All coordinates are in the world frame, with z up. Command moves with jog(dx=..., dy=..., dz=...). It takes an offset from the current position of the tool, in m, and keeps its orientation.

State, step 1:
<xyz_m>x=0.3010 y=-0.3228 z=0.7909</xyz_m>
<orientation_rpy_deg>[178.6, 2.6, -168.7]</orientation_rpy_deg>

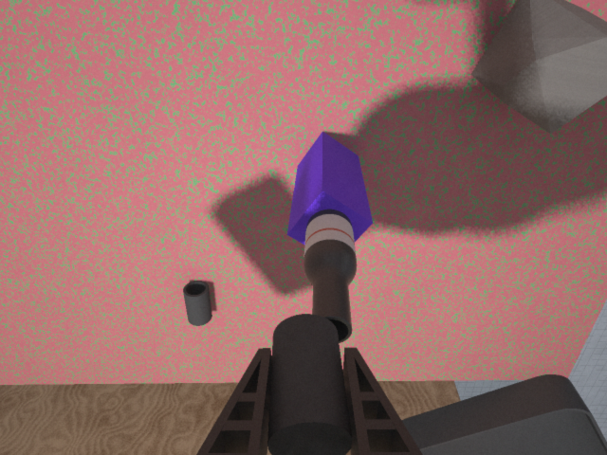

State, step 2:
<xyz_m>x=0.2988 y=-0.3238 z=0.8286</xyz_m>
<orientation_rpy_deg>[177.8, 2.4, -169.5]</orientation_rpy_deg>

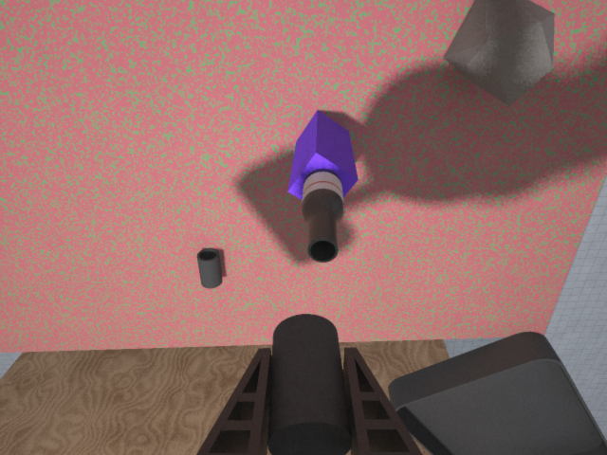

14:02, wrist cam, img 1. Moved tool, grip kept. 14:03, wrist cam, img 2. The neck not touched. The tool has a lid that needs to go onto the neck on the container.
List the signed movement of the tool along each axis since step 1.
x=-0.0022 y=-0.0010 z=0.0377
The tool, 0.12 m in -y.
jog(dx=0.0000, dy=-0.1200, dz=0.0000)
